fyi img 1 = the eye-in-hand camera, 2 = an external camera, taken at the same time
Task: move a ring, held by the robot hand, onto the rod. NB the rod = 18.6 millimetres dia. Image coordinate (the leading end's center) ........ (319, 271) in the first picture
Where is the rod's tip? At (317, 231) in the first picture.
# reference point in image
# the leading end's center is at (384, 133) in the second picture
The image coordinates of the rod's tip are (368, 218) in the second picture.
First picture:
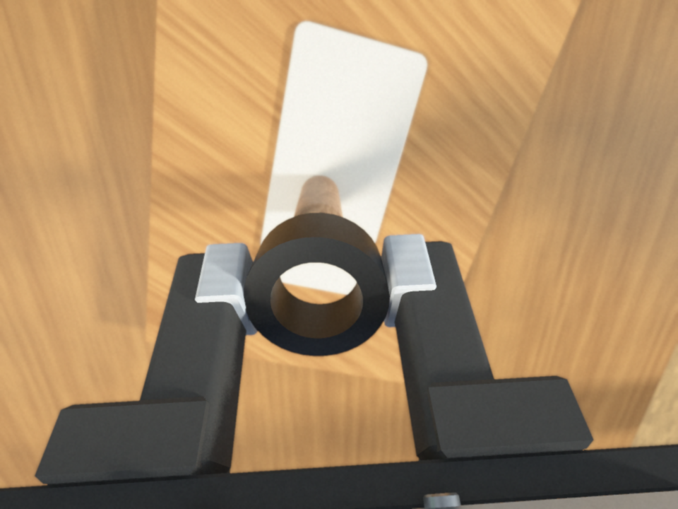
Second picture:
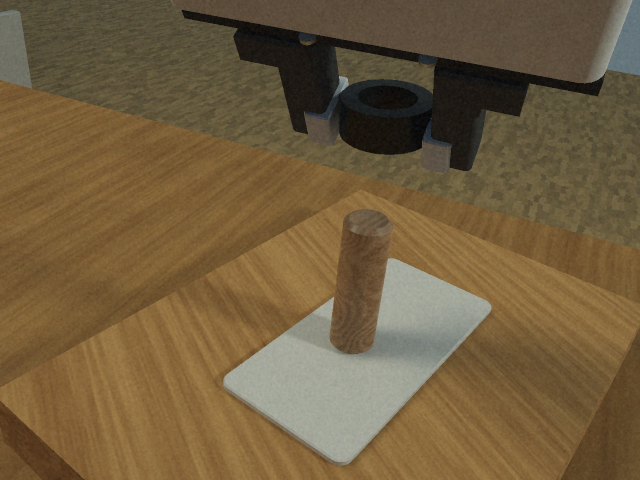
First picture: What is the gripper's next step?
Tilt the ring's tail end 6.1 degrees toward the viewer, pivoting on its leading end. Shift the ring 0.8 mm to the left and 1.0 mm away from the viewer. Then push it straight on.
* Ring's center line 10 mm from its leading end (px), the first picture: (317, 294)
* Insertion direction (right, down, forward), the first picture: [-0.04, -0.38, 0.92]
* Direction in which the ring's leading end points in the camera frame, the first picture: [-0.01, -0.48, 0.88]
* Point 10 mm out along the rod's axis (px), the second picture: (372, 194)
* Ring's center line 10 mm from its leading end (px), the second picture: (386, 106)
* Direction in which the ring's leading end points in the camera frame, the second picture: [-0.01, 0.81, 0.59]
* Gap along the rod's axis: 33.1 mm
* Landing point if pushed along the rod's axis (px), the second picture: (372, 218)
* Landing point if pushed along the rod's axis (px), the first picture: (320, 229)

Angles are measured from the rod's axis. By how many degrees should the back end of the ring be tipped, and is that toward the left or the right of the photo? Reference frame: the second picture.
3.3°, toward the right.

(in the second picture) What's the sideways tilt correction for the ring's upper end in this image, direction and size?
Right, 3.3°
